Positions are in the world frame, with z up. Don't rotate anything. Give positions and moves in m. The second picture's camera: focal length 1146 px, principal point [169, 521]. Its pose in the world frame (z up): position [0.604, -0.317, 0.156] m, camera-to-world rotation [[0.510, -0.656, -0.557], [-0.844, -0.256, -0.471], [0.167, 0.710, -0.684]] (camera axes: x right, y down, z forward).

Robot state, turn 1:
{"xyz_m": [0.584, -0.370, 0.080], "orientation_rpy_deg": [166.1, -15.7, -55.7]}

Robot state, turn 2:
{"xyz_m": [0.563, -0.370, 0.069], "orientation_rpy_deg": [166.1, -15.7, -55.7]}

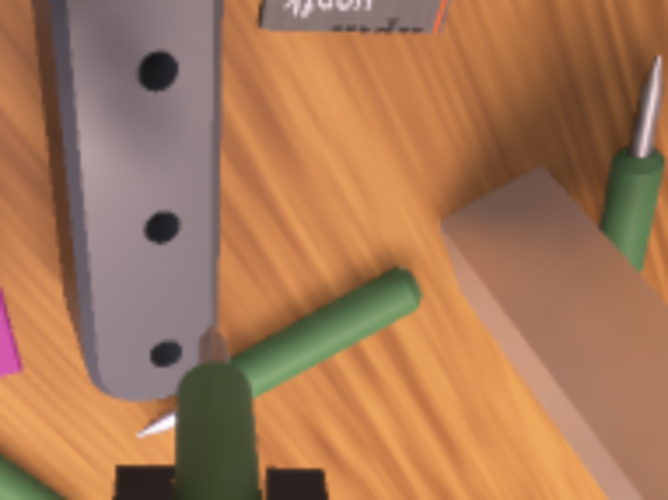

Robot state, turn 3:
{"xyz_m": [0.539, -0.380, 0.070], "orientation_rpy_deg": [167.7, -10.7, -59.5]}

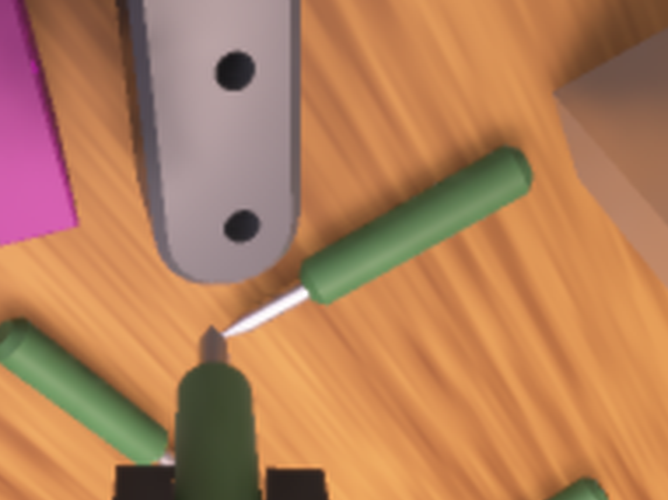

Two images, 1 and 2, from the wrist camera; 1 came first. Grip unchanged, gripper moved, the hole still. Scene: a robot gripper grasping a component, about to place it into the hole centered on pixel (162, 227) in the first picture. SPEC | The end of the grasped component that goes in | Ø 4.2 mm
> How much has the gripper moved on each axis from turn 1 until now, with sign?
[-0.045, -0.010, -0.010]
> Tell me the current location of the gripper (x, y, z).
[0.539, -0.380, 0.070]
